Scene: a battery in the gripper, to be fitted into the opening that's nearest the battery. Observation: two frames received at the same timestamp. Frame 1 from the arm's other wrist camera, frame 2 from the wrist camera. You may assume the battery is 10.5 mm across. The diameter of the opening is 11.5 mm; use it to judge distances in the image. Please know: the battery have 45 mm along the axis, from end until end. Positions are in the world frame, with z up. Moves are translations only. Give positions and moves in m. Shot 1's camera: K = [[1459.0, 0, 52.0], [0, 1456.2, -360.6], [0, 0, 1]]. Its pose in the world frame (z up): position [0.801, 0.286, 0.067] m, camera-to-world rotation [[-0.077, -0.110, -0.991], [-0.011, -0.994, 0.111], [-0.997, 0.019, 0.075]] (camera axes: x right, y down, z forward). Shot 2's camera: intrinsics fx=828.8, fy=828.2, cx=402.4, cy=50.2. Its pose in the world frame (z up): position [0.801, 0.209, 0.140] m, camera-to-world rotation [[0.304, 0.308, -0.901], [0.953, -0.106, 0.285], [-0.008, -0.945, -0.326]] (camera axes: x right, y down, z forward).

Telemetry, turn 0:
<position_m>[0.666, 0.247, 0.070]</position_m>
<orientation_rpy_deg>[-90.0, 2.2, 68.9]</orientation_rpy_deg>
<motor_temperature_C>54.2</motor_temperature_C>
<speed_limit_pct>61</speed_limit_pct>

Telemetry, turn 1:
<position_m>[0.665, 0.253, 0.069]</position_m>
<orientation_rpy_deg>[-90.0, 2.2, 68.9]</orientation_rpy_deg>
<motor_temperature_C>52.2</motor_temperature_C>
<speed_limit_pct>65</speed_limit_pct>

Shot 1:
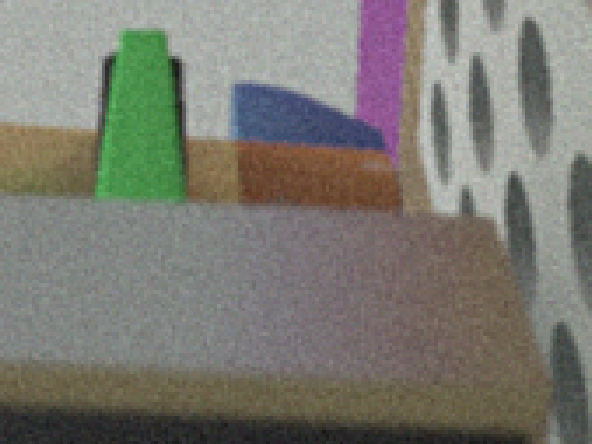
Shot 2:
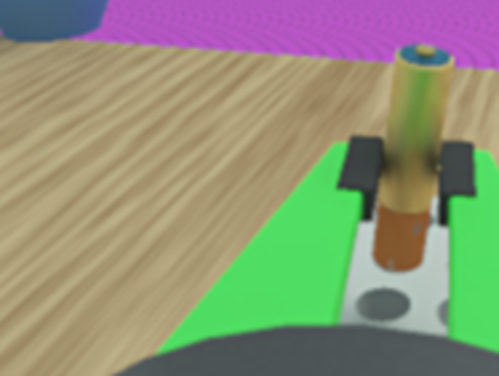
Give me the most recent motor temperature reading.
52.2 C

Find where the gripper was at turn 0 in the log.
[0.666, 0.247, 0.070]
